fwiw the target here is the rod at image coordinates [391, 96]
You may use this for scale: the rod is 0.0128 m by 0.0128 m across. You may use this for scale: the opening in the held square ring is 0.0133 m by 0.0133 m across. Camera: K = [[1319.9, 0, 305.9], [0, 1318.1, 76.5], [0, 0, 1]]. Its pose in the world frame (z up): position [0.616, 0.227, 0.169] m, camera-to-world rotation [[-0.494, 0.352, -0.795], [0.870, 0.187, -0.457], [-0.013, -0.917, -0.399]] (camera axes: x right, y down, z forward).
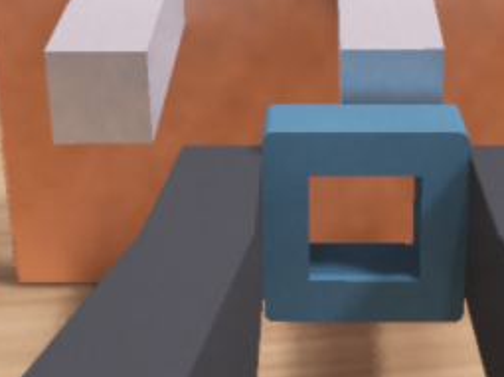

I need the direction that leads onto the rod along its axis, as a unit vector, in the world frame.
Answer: [-0.88, -0.48, 0.00]
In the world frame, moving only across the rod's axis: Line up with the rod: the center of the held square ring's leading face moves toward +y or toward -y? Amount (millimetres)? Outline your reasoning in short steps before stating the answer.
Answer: Move to the right ≈ 4.8 mm, along [-0.48, 0.87, 0.08]
Move away from the viewer ≈ -12.0 mm, along [-0.04, 0.07, -1.00]
y: 4.8 × 0.87 + -12.0 × 0.07 = 3.3 mm
Answer: +y, 3.3 mm
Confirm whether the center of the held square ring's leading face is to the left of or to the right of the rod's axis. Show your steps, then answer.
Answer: Leading end at [361, 194], rod at [391, 96]
Gap along the axis ≈ 3.2 mm
Pushed straight on, it lands at [360, 183]
Its miss has a component of 38.0 px to the left
Scale that way ≈ 7.86 px/mm
Offset = 38.0 / 7.86 = 4.8 mm
Answer: left
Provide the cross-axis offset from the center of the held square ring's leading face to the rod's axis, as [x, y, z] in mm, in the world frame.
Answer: [-1.9, 3.4, 12.3]
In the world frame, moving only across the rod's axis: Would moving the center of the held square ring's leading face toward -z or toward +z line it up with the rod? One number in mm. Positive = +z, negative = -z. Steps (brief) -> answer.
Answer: Move to the right ≈ 4.8 mm, along [-0.48, 0.87, 0.08]
Move away from the viewer ≈ -12.0 mm, along [-0.04, 0.07, -1.00]
z: 4.8 × 0.08 + -12.0 × -1.0 = 12.4 mm
Answer: 12.4
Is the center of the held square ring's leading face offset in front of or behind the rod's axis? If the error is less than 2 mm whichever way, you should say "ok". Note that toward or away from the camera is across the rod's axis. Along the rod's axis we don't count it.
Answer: behind
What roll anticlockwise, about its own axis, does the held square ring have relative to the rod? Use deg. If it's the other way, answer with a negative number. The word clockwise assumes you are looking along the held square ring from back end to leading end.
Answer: -1
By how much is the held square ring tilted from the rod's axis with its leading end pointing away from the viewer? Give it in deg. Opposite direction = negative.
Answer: 8
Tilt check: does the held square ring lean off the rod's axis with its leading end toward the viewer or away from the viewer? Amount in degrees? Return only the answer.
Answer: away, 8°
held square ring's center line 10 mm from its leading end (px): [364, 224]
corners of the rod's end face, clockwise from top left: [340, 49], [444, 48], [441, 141], [341, 141]
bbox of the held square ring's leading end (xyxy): [265, 103, 459, 282]
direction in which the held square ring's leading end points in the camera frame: [0.01, -0.27, 0.96]
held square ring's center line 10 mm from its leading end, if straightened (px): [363, 234]
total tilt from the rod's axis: 8°
